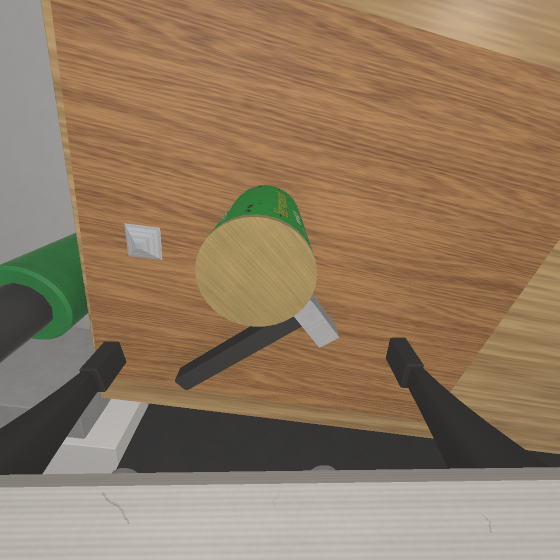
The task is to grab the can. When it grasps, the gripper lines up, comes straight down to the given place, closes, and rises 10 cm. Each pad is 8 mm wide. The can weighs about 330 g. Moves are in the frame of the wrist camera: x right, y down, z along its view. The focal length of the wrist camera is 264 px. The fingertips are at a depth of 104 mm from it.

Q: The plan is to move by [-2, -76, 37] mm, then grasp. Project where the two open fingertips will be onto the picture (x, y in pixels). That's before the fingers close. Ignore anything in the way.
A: [160, 191] and [355, 188]

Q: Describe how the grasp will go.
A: The fingers miss it, and close on air.

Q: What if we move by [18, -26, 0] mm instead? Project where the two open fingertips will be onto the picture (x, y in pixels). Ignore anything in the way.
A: [169, 284] and [433, 281]

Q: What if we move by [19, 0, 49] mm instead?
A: [206, 328] and [385, 326]

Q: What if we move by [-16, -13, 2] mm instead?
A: [86, 318] and [345, 314]

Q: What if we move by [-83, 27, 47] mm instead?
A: [25, 376] and [208, 373]
